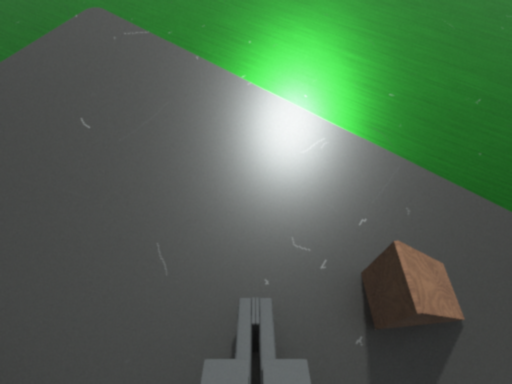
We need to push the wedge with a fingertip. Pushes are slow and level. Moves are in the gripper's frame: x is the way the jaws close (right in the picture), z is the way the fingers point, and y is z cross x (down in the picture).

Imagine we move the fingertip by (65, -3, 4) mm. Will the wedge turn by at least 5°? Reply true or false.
false
